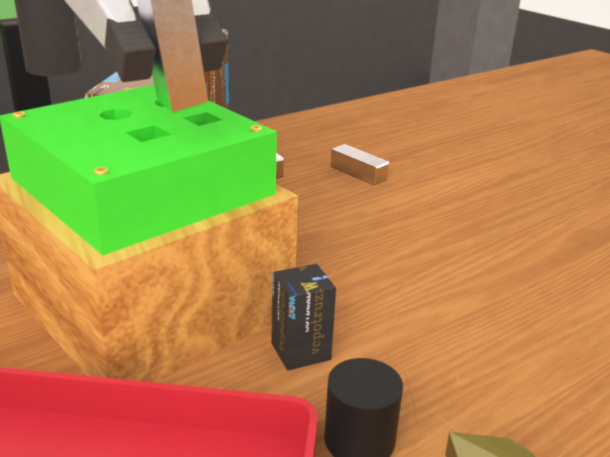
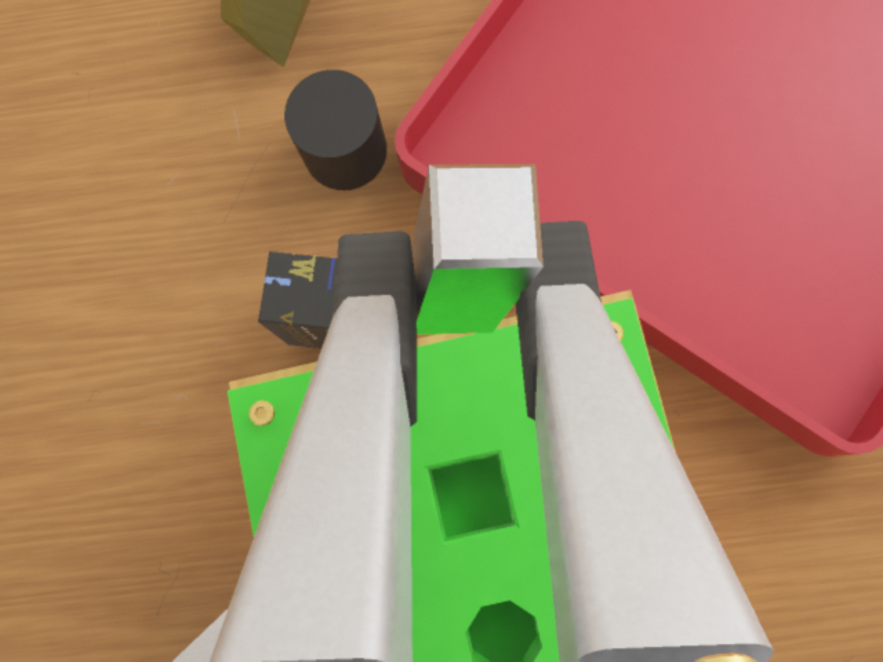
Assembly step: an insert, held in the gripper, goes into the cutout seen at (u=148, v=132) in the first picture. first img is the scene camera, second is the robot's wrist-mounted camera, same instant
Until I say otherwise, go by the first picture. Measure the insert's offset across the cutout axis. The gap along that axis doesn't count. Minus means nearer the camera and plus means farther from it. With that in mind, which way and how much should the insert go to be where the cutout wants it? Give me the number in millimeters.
+29 mm
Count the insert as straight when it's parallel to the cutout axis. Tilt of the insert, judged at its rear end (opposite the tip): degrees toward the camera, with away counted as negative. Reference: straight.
4°
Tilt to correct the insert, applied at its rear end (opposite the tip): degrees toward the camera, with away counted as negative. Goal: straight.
-4°
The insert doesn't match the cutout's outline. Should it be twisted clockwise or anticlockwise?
anticlockwise
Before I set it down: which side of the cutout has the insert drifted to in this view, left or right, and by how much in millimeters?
Right, 12 millimeters
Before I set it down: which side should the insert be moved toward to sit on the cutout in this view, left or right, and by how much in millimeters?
Left, 12 millimeters
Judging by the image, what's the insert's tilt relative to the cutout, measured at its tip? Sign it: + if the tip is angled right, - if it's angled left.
7°
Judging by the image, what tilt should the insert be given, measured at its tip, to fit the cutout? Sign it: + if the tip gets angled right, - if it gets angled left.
-7°
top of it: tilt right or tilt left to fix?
right
